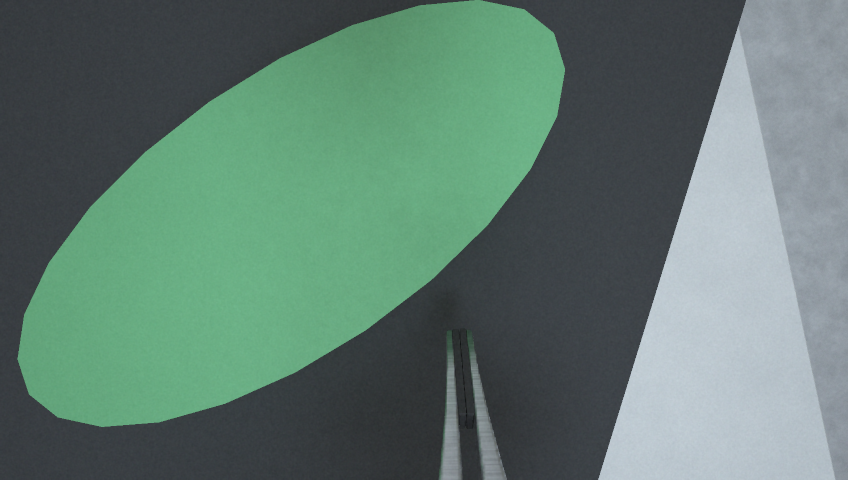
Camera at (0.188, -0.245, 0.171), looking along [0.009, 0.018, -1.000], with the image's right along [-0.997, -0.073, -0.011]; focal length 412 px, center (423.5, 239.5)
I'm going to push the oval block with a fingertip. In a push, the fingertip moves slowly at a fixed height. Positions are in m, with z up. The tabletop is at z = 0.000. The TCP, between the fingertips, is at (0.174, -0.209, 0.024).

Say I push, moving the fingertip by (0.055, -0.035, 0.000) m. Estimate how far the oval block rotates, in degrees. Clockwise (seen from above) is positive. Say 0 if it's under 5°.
0
